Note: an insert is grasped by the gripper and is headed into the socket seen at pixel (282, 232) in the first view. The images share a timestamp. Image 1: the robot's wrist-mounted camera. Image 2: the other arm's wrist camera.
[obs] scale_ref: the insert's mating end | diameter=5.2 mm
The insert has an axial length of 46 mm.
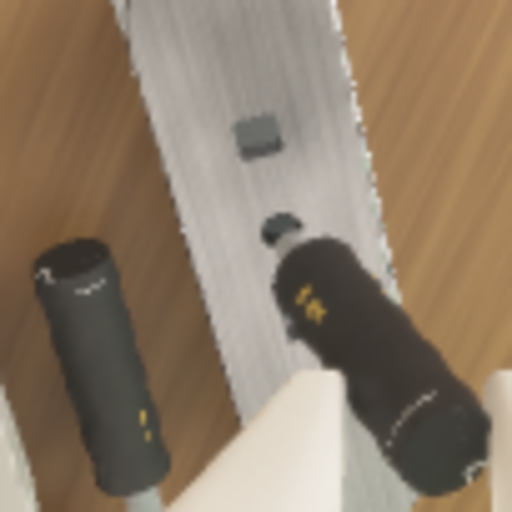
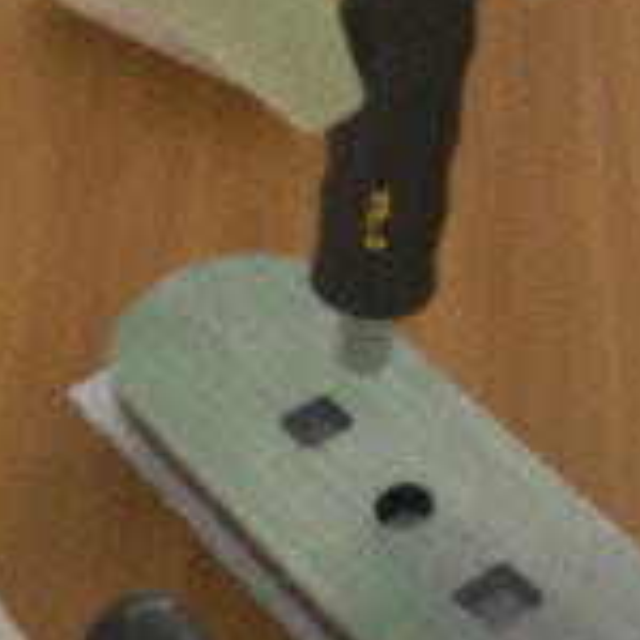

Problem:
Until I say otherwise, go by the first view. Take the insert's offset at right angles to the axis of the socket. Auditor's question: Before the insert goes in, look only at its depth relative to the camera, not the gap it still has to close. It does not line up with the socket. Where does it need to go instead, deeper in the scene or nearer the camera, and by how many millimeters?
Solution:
Deeper in the scene, 6 mm
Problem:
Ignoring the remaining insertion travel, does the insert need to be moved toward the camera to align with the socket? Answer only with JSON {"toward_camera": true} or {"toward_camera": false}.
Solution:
{"toward_camera": false}
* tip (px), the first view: [292, 247]
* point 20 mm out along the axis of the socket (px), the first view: [297, 308]
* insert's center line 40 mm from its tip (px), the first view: [425, 420]
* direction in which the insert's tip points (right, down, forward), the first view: [-0.42, -0.39, 0.82]
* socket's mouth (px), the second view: [403, 506]
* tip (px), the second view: [361, 358]
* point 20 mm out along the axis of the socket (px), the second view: [381, 355]
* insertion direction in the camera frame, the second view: [0.17, 0.59, 0.79]
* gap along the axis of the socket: 15 mm
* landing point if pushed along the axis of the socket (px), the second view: [379, 467]
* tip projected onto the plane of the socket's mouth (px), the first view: [281, 194]
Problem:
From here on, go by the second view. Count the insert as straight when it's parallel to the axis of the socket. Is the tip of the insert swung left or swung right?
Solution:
It's swung left.
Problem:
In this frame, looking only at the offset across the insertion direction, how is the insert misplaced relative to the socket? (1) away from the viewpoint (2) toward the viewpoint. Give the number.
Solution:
1
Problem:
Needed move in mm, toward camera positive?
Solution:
6 mm
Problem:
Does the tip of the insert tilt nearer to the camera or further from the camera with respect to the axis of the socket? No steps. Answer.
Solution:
nearer
